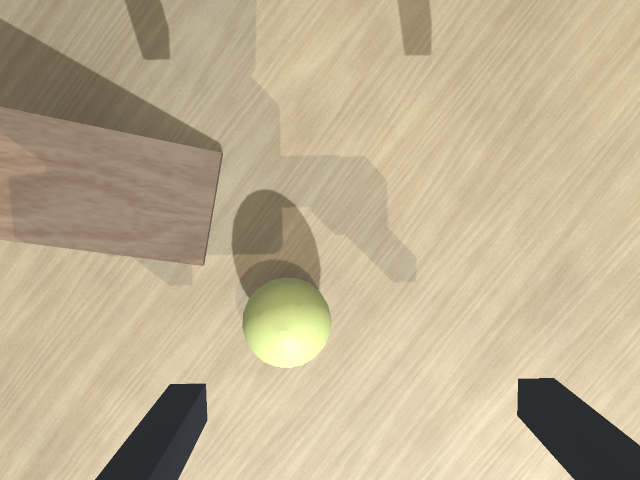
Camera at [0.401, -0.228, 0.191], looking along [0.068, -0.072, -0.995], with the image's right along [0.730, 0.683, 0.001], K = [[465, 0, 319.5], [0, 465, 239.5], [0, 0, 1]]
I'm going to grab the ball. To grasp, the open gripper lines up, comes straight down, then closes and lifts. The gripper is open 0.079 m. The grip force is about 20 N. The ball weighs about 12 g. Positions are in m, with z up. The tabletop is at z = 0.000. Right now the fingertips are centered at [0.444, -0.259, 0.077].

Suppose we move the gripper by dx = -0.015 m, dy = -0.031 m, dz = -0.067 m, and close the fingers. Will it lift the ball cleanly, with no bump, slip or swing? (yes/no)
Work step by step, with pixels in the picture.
Open fingertips: [167, 355] and [363, 352]
Their height above the table: 0.009 m
Way in: clear.
The fingers overlap it by 0.021 m from their tips.
They only catch its edge, so the first finger pushes it aside.
Answer: no

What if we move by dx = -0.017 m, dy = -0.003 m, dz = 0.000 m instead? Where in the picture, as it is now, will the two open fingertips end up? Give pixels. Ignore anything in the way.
[150, 364] and [461, 359]
